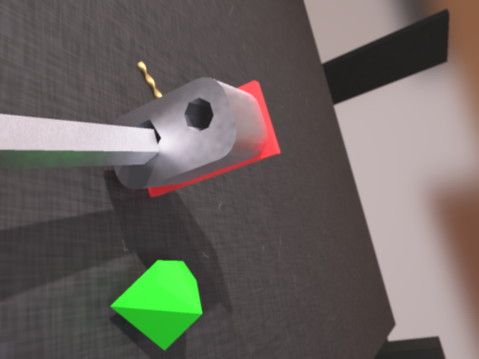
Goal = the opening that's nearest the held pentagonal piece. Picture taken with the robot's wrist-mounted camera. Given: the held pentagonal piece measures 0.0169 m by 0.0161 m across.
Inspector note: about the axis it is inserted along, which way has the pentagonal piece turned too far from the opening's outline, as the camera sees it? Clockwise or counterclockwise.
clockwise

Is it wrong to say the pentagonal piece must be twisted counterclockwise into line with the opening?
No

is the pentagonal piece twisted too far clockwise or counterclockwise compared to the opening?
clockwise

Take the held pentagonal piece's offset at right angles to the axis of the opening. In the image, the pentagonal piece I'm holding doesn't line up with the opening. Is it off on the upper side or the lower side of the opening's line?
lower
